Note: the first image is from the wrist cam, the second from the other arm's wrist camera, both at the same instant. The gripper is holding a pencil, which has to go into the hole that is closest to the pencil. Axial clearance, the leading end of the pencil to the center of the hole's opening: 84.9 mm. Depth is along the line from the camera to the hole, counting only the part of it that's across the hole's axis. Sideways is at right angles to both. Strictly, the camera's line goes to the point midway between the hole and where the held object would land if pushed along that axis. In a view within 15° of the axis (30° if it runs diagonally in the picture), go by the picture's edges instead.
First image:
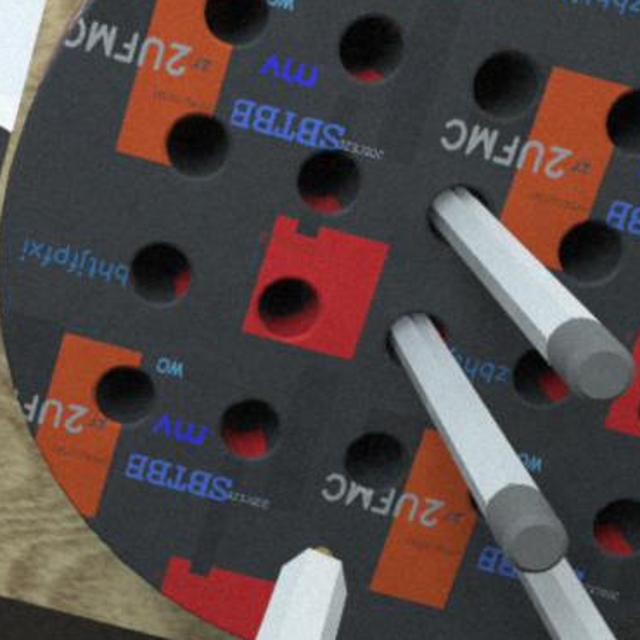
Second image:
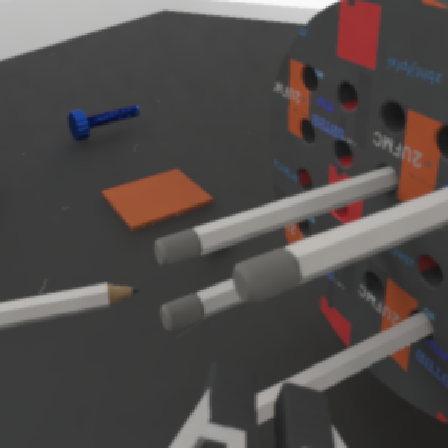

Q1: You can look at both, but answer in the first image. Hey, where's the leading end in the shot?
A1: (324, 549)

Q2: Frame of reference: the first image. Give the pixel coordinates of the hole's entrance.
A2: (289, 309)

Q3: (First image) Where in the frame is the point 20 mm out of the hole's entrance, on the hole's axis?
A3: (301, 343)

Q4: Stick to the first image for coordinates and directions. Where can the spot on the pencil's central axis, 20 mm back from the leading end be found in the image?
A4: (304, 611)

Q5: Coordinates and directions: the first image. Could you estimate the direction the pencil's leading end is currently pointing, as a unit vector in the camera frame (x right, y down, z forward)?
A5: [0.27, -0.21, 0.94]

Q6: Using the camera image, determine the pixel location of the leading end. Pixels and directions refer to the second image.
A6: (139, 289)

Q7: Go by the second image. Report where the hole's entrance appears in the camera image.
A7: (338, 205)

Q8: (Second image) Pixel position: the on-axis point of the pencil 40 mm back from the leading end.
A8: (15, 313)

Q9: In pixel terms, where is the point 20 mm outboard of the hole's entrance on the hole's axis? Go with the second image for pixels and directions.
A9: (298, 219)

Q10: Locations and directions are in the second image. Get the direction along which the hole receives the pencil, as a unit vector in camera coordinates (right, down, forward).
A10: [0.87, -0.20, 0.45]

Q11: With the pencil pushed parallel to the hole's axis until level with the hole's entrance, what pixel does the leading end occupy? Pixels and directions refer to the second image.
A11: (334, 220)

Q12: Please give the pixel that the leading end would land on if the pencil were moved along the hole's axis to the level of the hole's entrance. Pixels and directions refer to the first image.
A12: (267, 347)

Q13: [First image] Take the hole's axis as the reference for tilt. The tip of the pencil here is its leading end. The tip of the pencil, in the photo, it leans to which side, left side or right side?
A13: right

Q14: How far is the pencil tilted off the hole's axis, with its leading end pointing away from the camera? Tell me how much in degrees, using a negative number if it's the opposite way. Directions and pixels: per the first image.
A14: 7

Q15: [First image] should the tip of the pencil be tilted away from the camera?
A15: no

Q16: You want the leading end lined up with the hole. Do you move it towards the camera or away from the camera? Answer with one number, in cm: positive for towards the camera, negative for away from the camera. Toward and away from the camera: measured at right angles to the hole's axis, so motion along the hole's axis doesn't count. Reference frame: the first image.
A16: 0.56

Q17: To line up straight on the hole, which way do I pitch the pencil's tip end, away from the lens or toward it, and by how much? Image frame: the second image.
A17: Away from the lens, 11°

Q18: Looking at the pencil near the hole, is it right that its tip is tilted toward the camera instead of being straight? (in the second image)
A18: Yes
